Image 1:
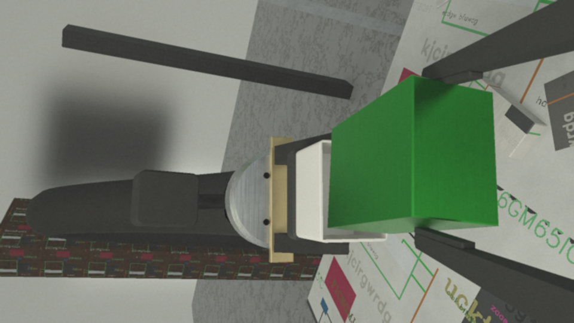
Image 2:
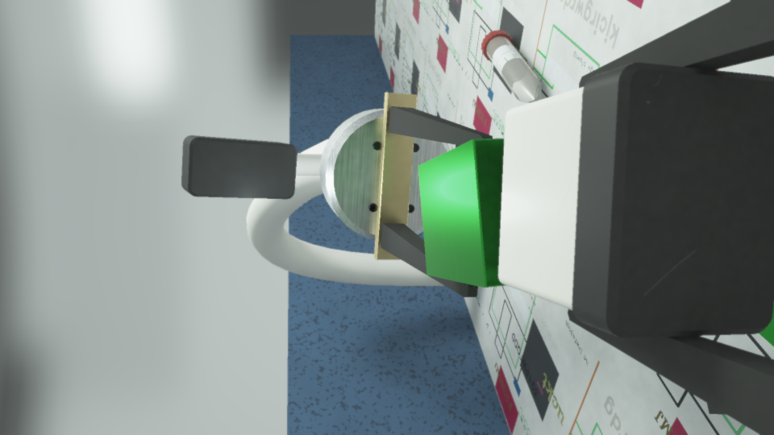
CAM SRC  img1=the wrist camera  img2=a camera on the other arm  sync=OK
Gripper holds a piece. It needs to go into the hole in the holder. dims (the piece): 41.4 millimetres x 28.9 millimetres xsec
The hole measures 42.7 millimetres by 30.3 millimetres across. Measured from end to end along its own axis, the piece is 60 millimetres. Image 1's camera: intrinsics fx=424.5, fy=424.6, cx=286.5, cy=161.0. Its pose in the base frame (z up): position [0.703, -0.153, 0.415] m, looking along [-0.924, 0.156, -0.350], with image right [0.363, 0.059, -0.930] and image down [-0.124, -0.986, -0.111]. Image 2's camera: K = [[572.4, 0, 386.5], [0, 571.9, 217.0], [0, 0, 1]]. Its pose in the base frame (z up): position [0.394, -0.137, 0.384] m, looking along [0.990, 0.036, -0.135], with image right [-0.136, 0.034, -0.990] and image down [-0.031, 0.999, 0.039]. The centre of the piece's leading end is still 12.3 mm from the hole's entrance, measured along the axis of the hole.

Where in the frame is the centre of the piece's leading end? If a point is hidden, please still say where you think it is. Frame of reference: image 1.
[361, 181]
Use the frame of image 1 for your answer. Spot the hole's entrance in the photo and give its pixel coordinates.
[354, 190]
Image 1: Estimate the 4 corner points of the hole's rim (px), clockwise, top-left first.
[322, 142], [383, 145], [385, 238], [322, 239]
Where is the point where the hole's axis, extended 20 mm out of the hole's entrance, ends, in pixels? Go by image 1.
[375, 188]
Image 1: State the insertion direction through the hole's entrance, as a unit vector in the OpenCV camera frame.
[-0.27, 0.11, 0.96]
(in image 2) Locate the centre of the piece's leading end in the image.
[527, 209]
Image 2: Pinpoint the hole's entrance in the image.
[558, 198]
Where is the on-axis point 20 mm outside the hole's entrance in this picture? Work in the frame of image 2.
[523, 197]
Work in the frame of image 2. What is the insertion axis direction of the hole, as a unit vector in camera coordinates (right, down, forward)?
[0.23, 0.05, -0.97]
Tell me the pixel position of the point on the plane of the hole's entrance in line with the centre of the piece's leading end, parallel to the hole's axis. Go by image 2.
[549, 211]
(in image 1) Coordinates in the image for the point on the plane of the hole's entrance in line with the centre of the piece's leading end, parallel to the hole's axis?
[349, 183]
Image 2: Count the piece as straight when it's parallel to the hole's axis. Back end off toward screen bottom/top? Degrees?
Toward screen bottom, 5°
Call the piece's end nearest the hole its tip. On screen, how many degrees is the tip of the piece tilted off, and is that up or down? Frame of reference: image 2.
5°, up
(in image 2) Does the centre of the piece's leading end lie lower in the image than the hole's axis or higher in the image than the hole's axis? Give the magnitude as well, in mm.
3.4 mm lower
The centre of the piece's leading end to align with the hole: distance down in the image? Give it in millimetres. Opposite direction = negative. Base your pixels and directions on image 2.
-3.4
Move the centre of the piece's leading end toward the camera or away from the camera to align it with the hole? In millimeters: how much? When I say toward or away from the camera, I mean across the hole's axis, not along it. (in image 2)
2.4 mm away
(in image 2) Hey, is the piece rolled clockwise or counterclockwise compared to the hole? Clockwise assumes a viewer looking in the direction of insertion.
Clockwise
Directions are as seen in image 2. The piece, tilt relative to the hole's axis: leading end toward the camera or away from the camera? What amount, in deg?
2° toward
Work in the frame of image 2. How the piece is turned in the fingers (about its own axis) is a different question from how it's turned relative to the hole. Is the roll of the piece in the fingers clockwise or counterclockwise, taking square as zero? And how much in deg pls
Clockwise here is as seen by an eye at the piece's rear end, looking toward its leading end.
6° clockwise
